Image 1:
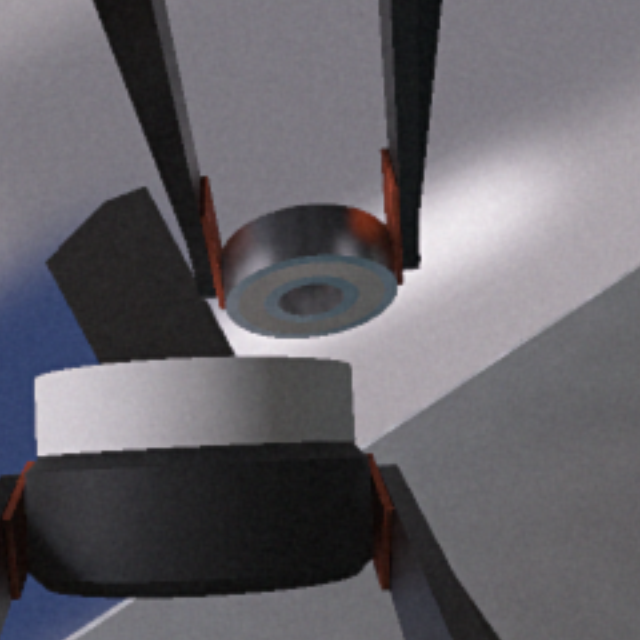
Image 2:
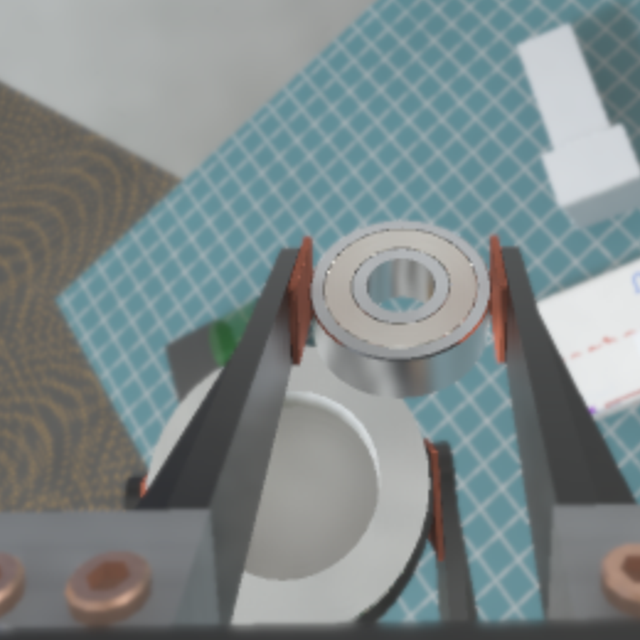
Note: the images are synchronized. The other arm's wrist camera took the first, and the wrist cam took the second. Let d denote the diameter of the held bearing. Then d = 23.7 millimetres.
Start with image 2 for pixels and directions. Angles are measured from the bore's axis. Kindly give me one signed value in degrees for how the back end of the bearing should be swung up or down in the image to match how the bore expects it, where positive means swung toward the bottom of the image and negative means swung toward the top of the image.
+19°
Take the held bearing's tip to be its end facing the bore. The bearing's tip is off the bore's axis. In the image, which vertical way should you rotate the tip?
Up
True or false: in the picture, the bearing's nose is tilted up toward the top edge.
False
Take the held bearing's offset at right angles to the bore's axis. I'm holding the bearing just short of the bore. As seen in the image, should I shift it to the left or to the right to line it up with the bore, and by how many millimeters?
To the left, 13.9 mm
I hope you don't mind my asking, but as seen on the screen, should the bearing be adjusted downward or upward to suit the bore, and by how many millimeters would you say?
Downward, 18.7 mm
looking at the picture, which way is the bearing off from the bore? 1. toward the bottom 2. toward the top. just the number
2
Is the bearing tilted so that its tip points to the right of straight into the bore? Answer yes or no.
yes
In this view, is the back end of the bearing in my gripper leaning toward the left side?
Yes
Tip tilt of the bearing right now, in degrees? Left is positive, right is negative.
-4°
